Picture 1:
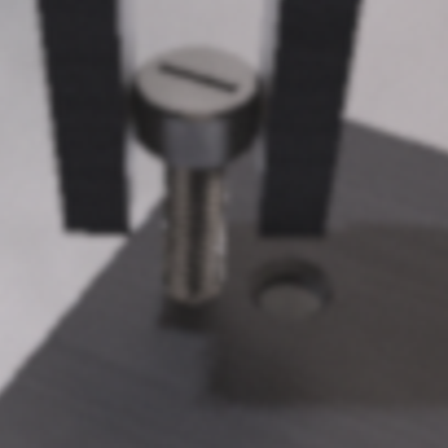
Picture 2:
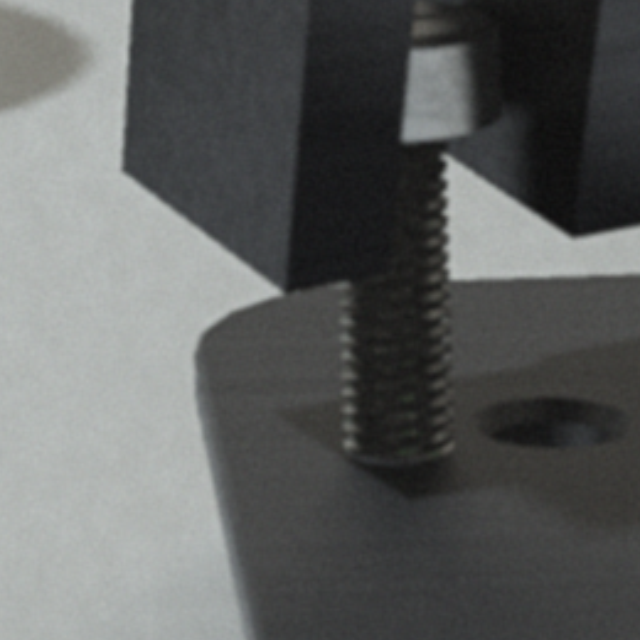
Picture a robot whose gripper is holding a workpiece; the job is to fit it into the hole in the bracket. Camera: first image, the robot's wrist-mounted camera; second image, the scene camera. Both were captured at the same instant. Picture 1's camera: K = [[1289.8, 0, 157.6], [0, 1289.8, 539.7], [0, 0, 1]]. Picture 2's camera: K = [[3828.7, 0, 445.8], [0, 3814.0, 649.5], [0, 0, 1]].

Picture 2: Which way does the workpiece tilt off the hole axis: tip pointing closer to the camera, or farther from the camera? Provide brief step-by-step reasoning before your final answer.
If it were straight, the workpiece would be seen about 71° from end-on
It's seen about 73° from end-on
Its tail end leans 73 - 71 = 2° farther from the camera, so its tip points closer to the camera
=> Closer
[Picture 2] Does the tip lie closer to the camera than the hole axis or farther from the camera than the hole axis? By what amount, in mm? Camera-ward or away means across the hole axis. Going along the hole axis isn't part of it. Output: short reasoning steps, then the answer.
Picture 2: tip at (399, 450), hole at (551, 422)
Picture 1: tip at (192, 283), hole at (290, 287)
Let g be the gap along the axis, d the offset away from picture 2's camera, and s the offset to the right in picture 2
s ≈ -8.2 mm
In picture 2 it looks -1.6 mm out along the axis: 0.95 g + 0.32 d + 0.01 s = -1.6
In picture 1 it looks -9.9 mm across the axis (right is positive): 0.49 d + 0.87 s = -9.9
Solving: g = 0.3 mm, d = -5.6 mm
=> Closer, 5.6 mm
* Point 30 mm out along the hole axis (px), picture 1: (319, 16)
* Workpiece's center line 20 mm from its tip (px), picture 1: (196, 109)
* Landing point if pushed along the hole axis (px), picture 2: (399, 455)
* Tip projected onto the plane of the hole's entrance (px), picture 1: (192, 285)
